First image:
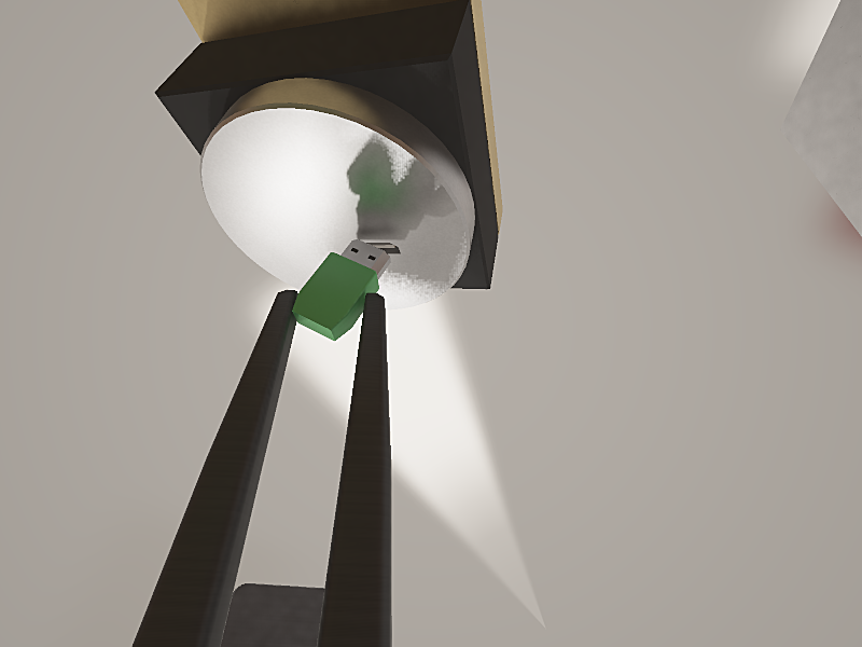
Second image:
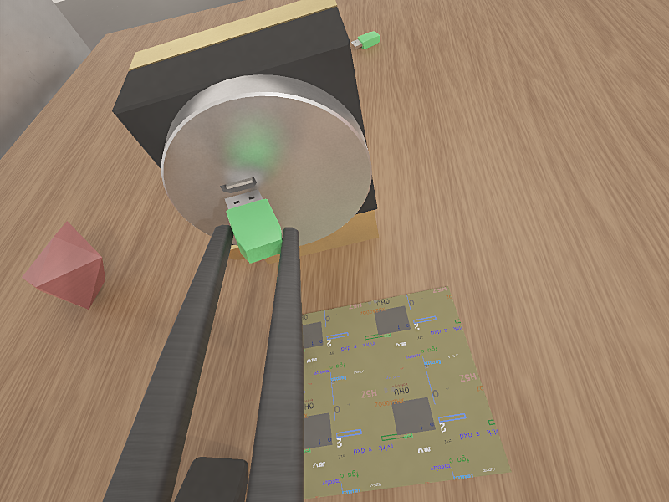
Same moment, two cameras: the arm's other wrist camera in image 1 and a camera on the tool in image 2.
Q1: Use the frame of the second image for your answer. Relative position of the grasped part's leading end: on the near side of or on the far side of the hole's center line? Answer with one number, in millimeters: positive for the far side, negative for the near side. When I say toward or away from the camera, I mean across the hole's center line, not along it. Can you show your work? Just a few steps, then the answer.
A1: The second image: tip at (242, 197), hole at (239, 186)
The first image: tip at (371, 248), hole at (377, 248)
Let g be the gap along the axis, d the offset away from the second image's camera, and s the offset to the right in the second image
s ≈ 1.4 mm
In the second image it looks 4.7 mm out along the axis: 0.69 g + 0.73 d - 0.01 s = 4.7
In the first image it looks 0.8 mm out along the axis: 0.78 g - 0.63 d + 0.05 s = 0.8
Solving: g = 3.5 mm, d = 3.2 mm
=> 3.2
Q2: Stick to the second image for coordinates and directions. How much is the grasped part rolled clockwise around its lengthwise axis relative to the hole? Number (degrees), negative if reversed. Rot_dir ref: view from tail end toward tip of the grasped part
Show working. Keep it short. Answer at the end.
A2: Across its tip, its midline runs from (225, 202) to (258, 193)
Matched to the hole, that would run from (227, 205) to (257, 190)
So it's rolled about 13° clockwise
=> 13
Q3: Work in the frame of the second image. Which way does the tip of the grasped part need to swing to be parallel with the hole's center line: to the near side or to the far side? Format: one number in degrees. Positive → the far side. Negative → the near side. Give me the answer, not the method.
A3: -7
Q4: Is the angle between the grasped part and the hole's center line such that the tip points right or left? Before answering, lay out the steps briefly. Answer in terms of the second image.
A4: Tip at (242, 197)
30 mm back along its center line: (264, 248)
If it were straight, that would be at (241, 256)
The difference has a component of 22.7 px right
At about 2.82 px/mm, that's 22.7 / 2.82 = 8.0 mm
Its tail end leans asin(8.0 / 30) = 15° that way, so its tip points left
=> Left
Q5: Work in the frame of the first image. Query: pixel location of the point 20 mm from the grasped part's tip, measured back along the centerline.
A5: (336, 296)
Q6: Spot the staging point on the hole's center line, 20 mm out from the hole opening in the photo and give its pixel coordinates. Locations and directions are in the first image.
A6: (360, 297)
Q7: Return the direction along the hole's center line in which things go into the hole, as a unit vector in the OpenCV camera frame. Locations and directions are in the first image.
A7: [0.19, -0.83, 0.52]
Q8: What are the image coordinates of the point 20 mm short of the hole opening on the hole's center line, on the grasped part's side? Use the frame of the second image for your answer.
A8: (238, 222)
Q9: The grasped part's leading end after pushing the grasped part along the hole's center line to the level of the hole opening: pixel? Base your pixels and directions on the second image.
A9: (242, 191)
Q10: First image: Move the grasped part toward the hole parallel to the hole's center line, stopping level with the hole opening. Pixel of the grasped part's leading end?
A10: (374, 240)
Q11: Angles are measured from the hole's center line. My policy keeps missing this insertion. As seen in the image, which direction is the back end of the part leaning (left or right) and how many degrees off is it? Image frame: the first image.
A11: Left, 15 degrees
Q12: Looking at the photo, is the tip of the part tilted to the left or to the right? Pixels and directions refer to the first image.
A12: To the right.
